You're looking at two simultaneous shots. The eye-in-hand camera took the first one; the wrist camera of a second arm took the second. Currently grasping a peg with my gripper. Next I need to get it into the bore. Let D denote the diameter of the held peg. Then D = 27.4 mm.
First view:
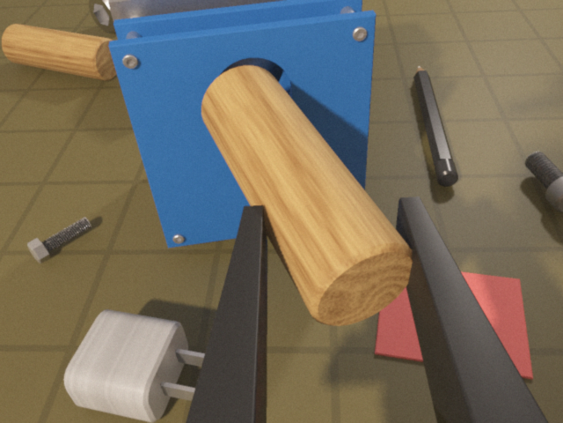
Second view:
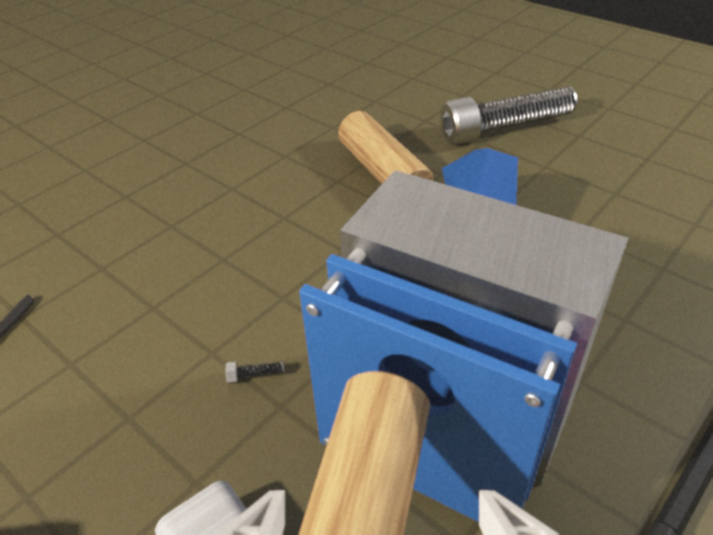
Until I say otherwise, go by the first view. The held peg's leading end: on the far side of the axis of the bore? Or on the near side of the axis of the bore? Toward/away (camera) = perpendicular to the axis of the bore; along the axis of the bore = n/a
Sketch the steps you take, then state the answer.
The first view: leading end at (240, 101), bore at (253, 94)
The second view: leading end at (388, 394), bore at (415, 385)
Let g be the gap along the axis, d the offset away from the first view's camera, and s the offset to the right in the first view
s ≈ -4.7 mm
In the first view it looks 1.4 mm out along the axis: 0.5 g + 0.87 d + 0.02 s = 1.4
In the second view it looks 7.1 mm out along the axis: 0.84 g + 0.51 d - 0.19 s = 7.1
Solving: g = 9.7 mm, d = -3.9 mm
=> near side

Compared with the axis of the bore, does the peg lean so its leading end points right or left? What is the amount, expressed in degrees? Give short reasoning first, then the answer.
Leading end at (240, 101)
50 mm back along its center line: (304, 198)
If it were straight, that would be at (256, 200)
The difference has a component of 48.3 px right
At about 3.79 px/mm, that's 48.3 / 3.79 = 12.7 mm
Its rear end leans asin(12.7 / 50) = 15° that way, so its leading end points left
=> 15° left

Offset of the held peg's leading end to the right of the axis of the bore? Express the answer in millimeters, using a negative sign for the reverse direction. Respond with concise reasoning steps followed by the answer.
Leading end at (240, 101), bore at (253, 94)
Gap along the axis ≈ 9.7 mm
Pushed straight in, it lands at (237, 87)
Its miss has a component of 13.7 px left
Scale that way ≈ 2.9 px/mm
Offset = 13.7 / 2.9 = 4.7 mm
=> -4.7

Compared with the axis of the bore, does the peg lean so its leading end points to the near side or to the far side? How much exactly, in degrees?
5° to the near side

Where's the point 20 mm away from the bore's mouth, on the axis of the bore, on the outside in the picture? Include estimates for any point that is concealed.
(259, 126)

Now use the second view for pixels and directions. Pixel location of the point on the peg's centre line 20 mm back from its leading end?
(373, 451)

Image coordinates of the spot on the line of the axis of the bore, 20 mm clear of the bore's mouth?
(386, 431)

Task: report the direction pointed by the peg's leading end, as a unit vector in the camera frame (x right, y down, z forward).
[0.25, -0.71, 0.65]

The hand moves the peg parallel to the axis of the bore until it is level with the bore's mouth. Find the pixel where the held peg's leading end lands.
(402, 372)
